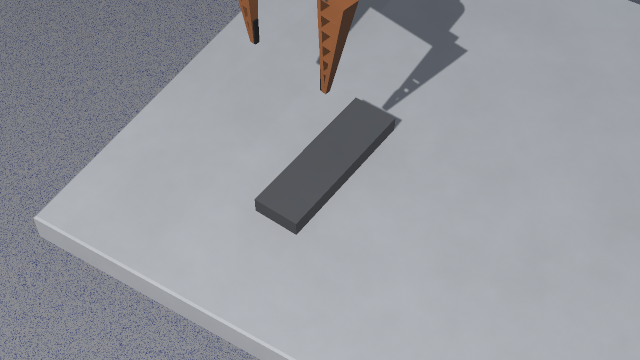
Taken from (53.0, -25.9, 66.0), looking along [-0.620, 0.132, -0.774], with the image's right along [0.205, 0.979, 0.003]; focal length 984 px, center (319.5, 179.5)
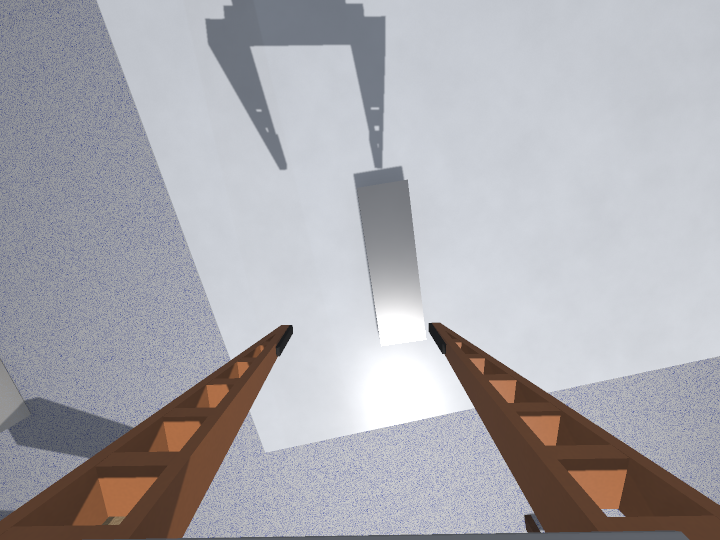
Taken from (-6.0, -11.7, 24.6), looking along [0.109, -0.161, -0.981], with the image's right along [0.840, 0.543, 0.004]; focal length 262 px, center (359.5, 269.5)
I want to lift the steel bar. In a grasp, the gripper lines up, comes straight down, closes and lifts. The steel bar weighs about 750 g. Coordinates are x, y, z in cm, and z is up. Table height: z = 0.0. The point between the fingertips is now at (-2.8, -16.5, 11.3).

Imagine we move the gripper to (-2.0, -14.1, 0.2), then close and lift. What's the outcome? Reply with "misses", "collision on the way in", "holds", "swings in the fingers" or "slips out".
holds

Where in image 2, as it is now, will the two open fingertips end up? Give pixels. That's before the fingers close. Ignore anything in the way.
(342, 264) and (419, 263)
